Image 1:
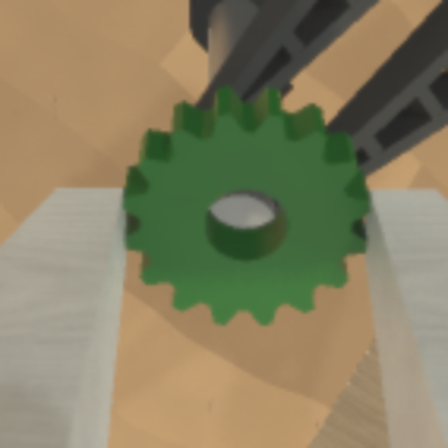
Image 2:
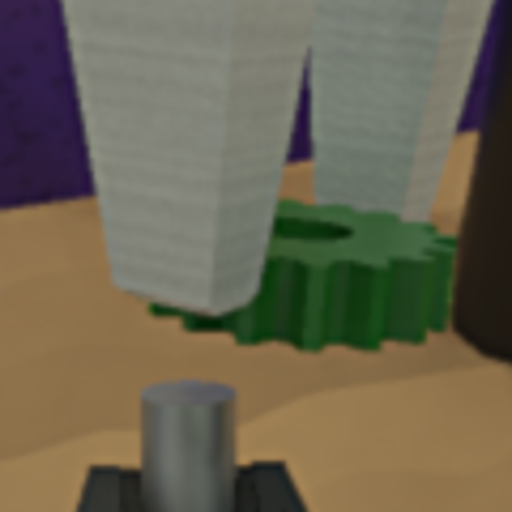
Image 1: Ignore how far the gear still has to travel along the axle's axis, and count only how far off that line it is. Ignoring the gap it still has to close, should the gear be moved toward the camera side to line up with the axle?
No
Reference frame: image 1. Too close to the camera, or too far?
Too close.
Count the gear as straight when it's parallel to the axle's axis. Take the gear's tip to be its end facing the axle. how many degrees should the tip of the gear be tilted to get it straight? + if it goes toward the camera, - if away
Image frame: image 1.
+6°
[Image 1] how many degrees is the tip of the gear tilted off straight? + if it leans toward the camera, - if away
-6°
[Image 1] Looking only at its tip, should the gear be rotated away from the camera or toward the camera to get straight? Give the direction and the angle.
Toward the camera, 6°
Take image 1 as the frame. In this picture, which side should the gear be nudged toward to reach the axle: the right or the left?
It should be nudged toward the left.
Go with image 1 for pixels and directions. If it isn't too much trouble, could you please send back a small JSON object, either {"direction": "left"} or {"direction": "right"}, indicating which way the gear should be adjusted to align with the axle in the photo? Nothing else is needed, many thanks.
{"direction": "left"}
